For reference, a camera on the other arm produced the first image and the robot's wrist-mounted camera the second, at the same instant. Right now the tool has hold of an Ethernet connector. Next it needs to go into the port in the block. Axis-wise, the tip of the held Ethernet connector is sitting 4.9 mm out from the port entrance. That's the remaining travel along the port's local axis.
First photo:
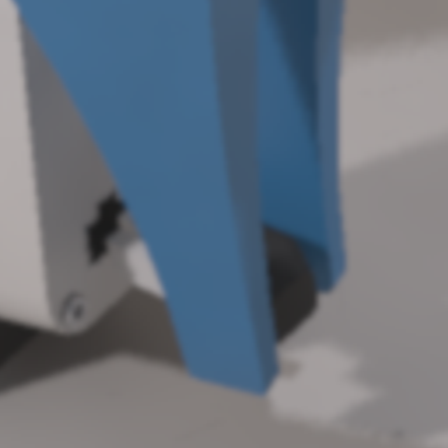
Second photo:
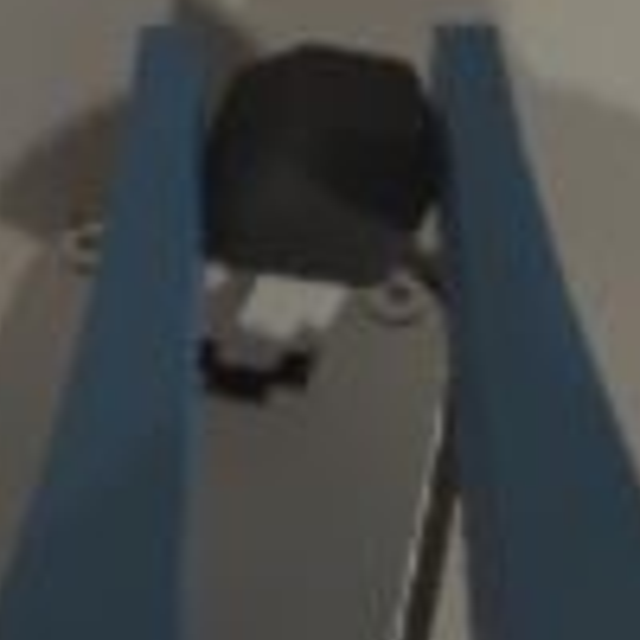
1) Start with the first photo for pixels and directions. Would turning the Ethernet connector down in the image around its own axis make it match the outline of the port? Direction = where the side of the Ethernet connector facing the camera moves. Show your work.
Across its tip, its midline runs from (110, 256) to (162, 214)
Matched to the port, that would run from (108, 250) to (163, 221)
So it's rolled about 12° down in the image
Answer: no
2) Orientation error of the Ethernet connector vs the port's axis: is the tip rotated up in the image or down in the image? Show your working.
Tip at (136, 235)
30 mm back along its center line: (281, 302)
If it were straight, that would be at (312, 274)
The difference has a component of 33.8 px down in the image
At about 6.93 px/mm, that's 33.8 / 6.93 = 4.9 mm
Its back end leans asin(4.9 / 30) = 9° that way, so its tip points up in the image
Answer: up
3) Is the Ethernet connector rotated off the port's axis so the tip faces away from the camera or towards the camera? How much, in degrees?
away, 12 degrees
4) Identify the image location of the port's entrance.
(109, 229)
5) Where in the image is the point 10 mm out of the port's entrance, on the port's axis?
(165, 241)
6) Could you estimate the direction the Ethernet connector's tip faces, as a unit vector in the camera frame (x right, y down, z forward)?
[-0.76, -0.27, 0.60]
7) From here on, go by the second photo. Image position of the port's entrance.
(246, 347)
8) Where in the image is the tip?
(245, 316)
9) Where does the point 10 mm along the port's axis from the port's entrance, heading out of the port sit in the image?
(245, 282)
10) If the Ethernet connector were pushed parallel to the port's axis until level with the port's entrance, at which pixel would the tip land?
(245, 347)
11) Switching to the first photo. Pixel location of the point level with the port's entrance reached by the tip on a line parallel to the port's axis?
(109, 229)
